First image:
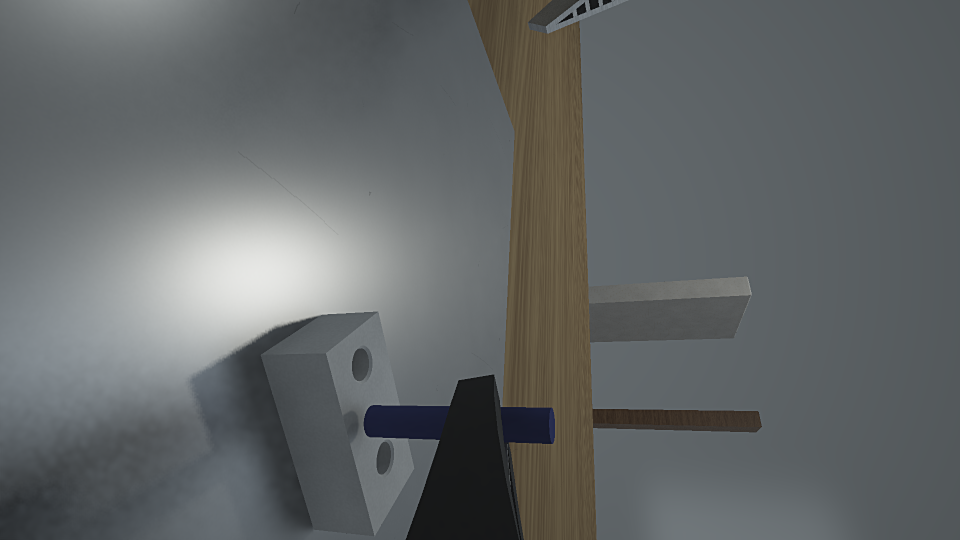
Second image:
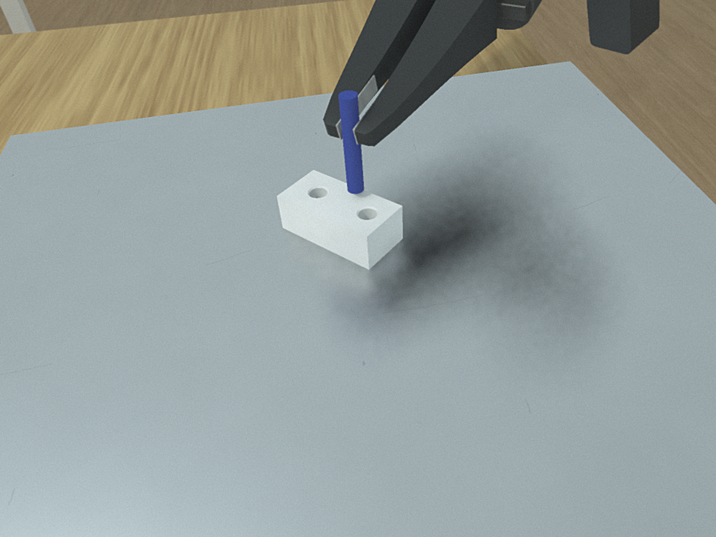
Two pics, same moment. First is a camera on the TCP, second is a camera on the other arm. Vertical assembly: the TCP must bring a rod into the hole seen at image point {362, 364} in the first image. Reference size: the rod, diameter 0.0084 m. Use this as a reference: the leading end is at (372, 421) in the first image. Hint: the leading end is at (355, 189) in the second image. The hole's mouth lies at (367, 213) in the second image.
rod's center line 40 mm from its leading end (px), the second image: (349, 115)
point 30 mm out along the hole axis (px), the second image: (363, 159)
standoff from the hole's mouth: 4.2 mm
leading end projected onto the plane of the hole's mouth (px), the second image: (356, 196)
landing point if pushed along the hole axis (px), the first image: (358, 420)
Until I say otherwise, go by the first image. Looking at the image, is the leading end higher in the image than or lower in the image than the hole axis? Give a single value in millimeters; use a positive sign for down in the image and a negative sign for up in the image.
15.2
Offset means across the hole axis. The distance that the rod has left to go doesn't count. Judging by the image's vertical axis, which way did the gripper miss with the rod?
Down
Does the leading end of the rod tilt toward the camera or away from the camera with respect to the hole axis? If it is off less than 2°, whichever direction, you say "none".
none
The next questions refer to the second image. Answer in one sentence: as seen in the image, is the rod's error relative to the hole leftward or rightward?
Its error is leftward.
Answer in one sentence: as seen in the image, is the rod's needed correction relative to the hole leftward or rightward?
Its needed correction is rightward.
